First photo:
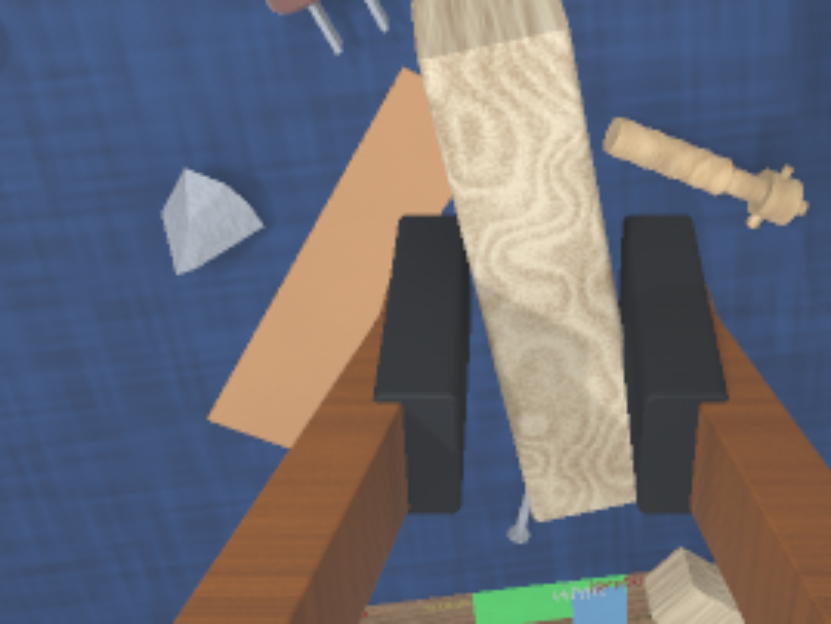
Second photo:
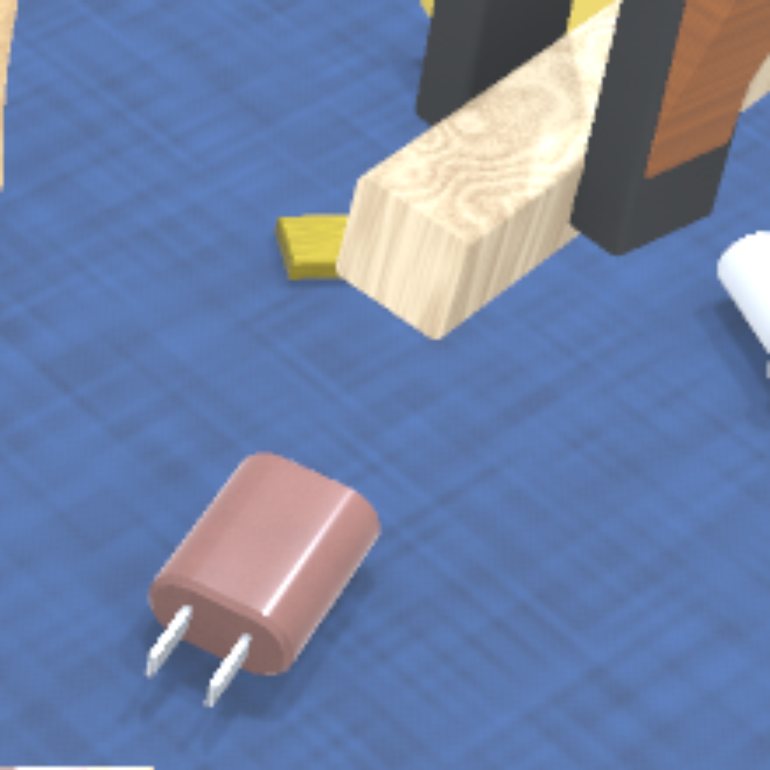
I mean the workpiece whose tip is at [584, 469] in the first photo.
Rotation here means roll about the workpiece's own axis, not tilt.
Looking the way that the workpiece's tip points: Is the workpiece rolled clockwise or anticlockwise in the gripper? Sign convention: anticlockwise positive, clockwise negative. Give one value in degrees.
+6
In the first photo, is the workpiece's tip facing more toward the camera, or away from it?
away
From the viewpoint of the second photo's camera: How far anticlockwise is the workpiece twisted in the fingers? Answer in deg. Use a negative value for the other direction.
-6
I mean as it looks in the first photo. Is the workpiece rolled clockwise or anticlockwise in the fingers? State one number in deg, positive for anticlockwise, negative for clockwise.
+6
